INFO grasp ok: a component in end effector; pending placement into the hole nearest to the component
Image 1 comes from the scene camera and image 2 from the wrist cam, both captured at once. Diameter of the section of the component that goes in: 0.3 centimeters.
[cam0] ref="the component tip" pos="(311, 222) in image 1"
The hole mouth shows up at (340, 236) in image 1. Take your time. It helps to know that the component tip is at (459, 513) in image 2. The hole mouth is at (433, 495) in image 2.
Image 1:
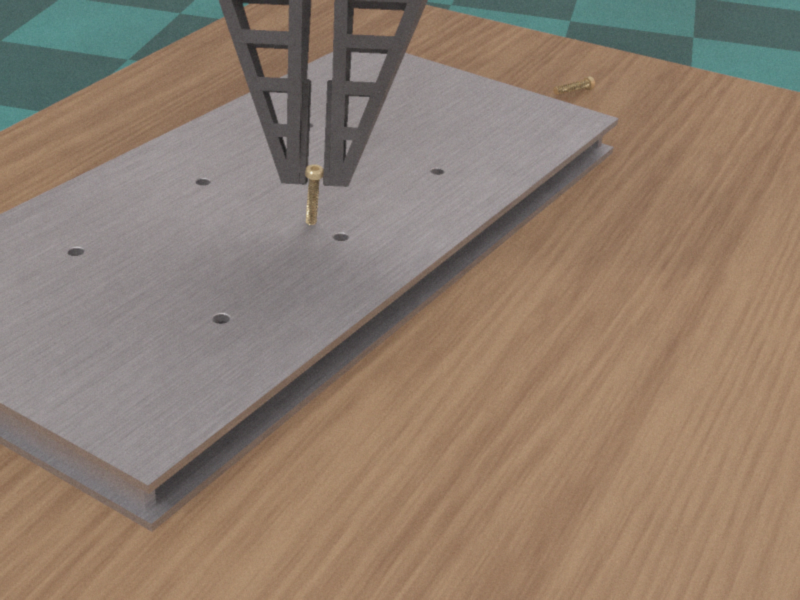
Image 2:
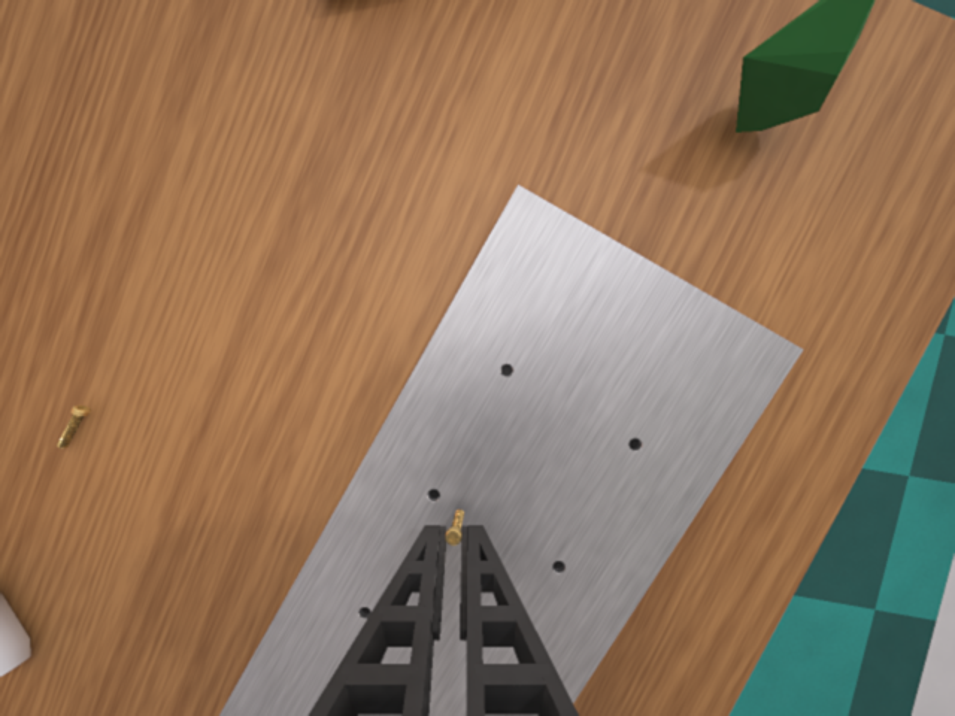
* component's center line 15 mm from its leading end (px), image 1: (314, 174)
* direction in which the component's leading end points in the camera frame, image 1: [-0.10, 0.79, 0.60]
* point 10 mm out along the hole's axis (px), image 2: (429, 509)
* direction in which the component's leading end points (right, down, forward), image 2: [0.08, 0.00, 1.00]
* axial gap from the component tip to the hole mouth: 0 mm
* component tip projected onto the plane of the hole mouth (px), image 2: (459, 513)
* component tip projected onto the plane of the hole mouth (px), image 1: (311, 222)
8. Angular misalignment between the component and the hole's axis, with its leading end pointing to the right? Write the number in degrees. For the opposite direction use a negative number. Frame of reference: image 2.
4
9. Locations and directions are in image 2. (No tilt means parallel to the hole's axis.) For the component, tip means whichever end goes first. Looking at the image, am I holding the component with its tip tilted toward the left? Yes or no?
No
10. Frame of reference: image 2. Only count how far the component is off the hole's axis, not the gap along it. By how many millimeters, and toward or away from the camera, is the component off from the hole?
4 mm away from the camera.
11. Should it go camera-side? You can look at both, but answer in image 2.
Yes.
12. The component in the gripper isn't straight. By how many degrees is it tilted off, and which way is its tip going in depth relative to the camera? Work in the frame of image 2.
3°, tip away from the camera
